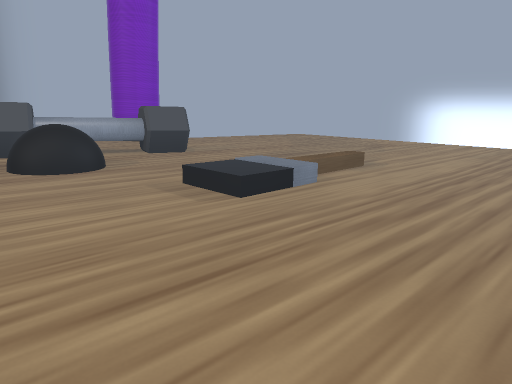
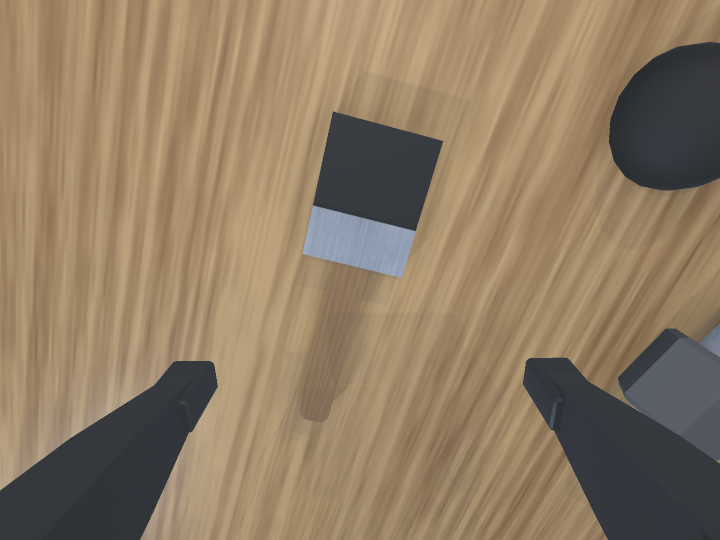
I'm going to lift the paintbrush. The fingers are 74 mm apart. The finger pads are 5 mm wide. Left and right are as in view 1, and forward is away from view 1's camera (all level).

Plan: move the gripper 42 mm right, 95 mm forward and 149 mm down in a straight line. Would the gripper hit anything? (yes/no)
yes
